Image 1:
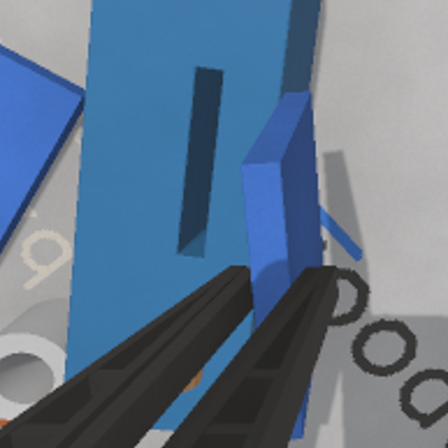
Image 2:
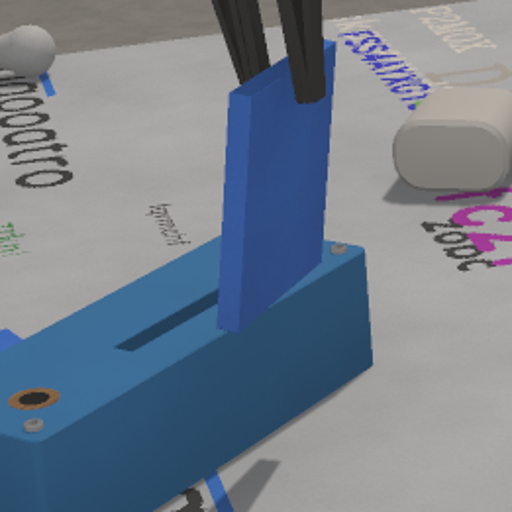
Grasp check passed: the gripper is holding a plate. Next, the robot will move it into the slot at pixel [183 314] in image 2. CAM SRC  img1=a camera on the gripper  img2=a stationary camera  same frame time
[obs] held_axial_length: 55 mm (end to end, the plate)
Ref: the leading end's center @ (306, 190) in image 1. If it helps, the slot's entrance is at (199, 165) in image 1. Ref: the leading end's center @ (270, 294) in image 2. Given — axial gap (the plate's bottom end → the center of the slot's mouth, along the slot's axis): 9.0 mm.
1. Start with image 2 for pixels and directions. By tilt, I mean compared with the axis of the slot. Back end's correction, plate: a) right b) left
b

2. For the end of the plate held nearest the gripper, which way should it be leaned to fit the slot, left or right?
left

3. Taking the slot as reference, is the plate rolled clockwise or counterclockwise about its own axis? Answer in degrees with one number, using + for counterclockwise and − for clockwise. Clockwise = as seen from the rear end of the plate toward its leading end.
11

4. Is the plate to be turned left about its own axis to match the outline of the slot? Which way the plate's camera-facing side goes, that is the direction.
Yes

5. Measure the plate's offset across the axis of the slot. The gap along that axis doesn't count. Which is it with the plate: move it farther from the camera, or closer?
Move it farther from the camera, 15.5 mm.

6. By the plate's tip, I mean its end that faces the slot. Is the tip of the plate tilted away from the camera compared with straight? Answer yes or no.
yes

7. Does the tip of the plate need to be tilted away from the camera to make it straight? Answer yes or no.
no

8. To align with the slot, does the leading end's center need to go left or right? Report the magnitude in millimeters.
Left, 20.5 mm

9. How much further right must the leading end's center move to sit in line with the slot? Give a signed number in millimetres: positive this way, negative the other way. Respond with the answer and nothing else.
-20.5
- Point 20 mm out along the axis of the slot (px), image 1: (161, 195)
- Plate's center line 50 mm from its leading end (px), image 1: (277, 292)
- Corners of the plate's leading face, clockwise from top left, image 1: (285, 92), (311, 91), (325, 283), (300, 286)
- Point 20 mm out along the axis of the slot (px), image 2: (176, 234)
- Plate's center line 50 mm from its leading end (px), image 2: (283, 88)
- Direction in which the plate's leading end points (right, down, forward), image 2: [-0.05, 0.94, 0.34]
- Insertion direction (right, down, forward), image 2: [0.08, 0.96, 0.28]
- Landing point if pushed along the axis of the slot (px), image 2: (274, 331)
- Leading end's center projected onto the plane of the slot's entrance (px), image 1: (315, 177)
